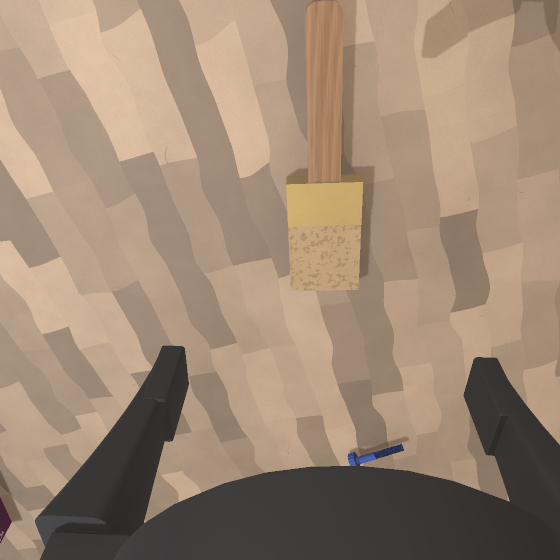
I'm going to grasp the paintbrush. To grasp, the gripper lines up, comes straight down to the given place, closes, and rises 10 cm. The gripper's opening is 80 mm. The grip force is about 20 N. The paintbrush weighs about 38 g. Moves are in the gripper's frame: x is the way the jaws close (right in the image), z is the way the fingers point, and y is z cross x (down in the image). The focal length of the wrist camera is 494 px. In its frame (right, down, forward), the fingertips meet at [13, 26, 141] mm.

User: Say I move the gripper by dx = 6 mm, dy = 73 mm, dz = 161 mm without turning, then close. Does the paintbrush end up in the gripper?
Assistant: Yes.
